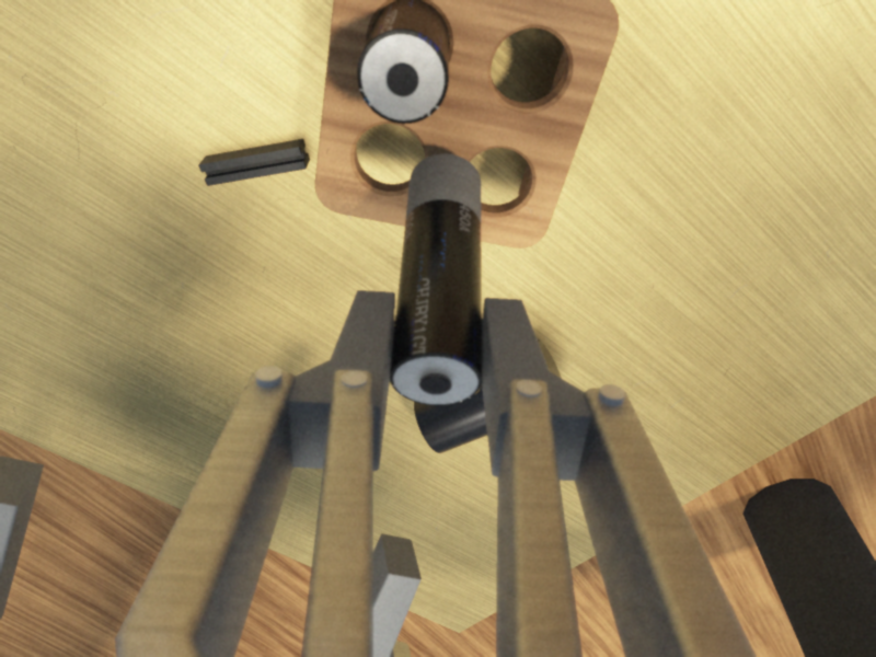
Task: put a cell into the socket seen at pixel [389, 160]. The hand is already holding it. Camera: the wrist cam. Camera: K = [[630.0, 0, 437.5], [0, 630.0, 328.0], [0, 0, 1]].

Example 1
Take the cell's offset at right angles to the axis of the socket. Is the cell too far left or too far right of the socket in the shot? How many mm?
Right, 17.2 mm
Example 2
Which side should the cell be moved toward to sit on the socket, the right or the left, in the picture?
left
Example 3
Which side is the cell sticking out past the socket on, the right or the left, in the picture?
right
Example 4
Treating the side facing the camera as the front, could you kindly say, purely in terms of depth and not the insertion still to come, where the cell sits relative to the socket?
Behind it
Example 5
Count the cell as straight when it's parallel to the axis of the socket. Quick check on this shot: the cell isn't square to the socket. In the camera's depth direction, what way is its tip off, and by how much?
Toward the camera, 14°
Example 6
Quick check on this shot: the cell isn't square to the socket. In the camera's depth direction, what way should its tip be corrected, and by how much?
Away from the camera, 14°
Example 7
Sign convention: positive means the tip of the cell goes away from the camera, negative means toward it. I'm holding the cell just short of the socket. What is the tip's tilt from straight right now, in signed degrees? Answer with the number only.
-14
